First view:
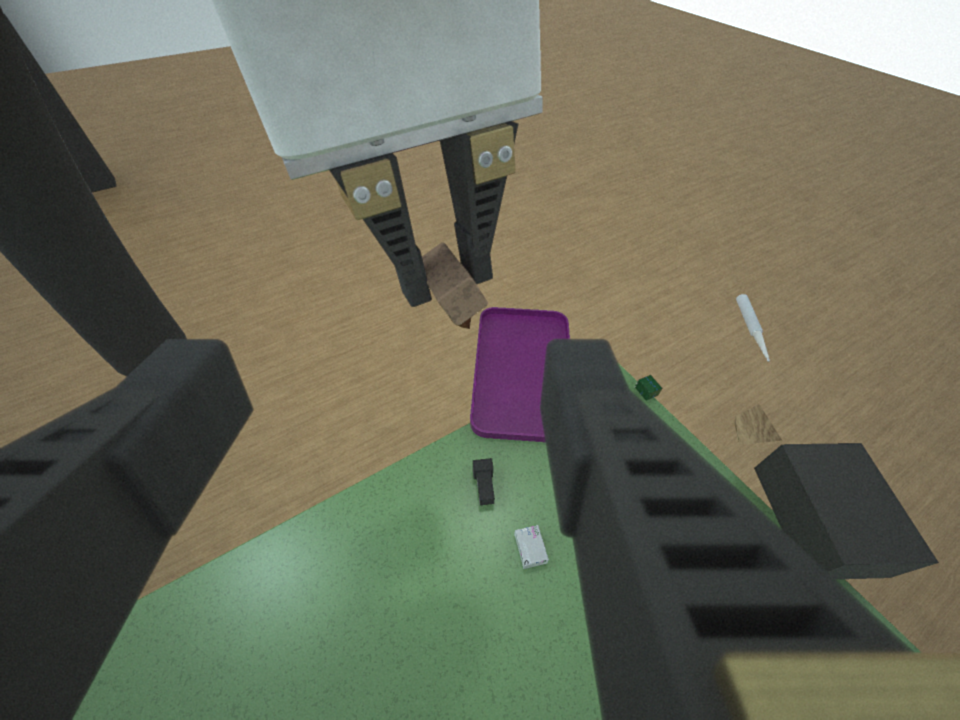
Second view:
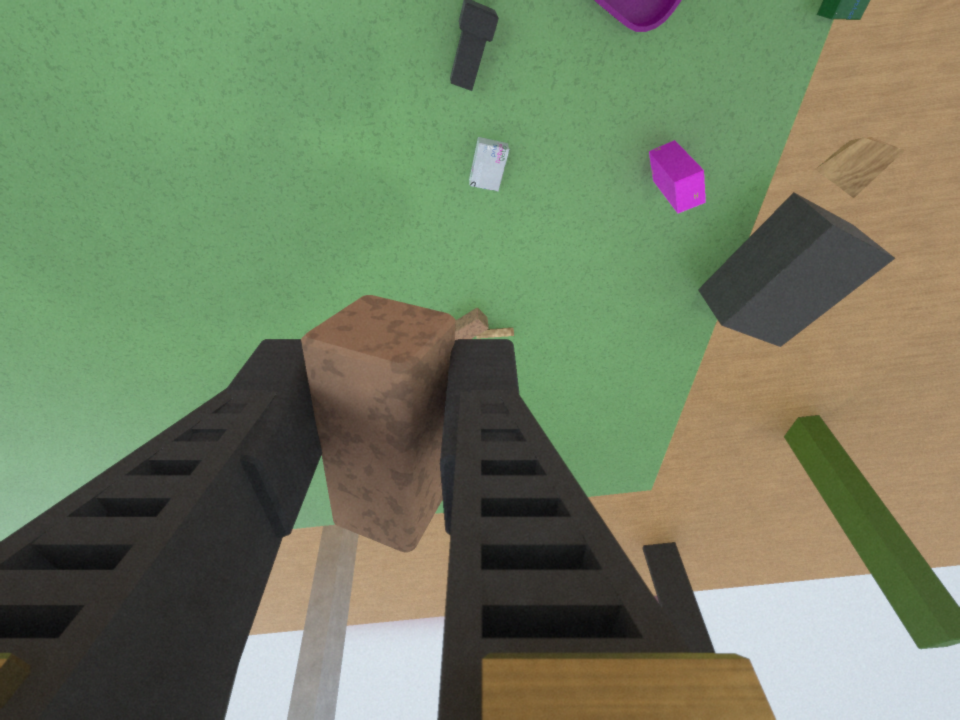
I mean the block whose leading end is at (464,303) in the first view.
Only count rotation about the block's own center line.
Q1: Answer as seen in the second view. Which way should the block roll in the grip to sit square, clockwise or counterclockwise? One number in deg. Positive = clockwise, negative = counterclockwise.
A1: -20
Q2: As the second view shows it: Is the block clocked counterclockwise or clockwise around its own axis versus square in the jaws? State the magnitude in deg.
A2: 20° clockwise
